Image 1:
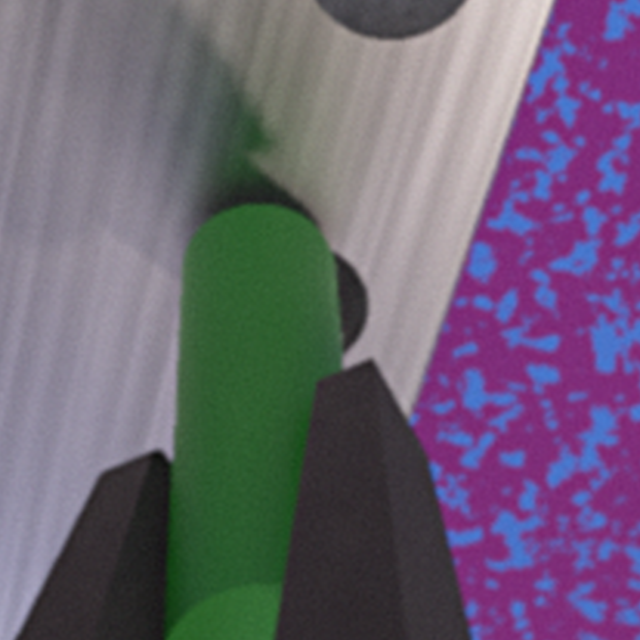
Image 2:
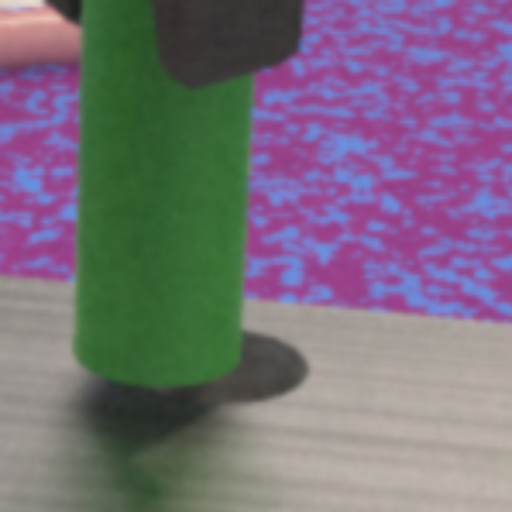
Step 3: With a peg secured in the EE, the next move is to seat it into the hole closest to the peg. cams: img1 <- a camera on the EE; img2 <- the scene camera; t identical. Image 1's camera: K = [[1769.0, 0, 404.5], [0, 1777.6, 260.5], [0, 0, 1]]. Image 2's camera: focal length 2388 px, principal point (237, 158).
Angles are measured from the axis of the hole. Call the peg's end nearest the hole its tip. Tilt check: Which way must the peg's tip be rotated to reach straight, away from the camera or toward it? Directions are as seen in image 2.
The tip must be rotated 2° away from the camera.
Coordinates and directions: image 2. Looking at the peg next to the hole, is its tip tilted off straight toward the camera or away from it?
Its tip is tilted off toward the camera.
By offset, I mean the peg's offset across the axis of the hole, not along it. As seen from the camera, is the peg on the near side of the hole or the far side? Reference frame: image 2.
near
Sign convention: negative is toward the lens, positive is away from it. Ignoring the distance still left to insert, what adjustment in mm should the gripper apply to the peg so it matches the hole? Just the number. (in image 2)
3.7
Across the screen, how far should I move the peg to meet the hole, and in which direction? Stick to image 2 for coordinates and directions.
6.0 mm to the right
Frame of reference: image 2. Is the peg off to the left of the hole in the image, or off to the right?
It's off to the left.
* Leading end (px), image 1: (258, 270)
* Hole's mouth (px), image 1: (290, 307)
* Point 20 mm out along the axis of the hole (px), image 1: (287, 423)
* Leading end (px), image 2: (156, 352)
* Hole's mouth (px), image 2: (220, 364)
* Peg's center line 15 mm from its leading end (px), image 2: (162, 198)
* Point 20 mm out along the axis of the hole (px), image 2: (228, 165)
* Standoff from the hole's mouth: 2.8 mm
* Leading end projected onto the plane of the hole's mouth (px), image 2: (155, 380)
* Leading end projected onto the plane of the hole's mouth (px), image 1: (259, 256)
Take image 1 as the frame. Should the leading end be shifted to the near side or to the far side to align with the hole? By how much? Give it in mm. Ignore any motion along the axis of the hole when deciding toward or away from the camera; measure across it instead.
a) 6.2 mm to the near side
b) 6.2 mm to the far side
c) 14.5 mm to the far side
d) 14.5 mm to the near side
b
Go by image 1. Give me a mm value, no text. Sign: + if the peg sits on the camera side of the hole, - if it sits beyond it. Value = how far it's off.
6.2
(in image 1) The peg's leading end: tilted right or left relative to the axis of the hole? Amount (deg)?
2° left
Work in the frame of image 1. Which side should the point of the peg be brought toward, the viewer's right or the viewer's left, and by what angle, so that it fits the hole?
The viewer's right, 2°
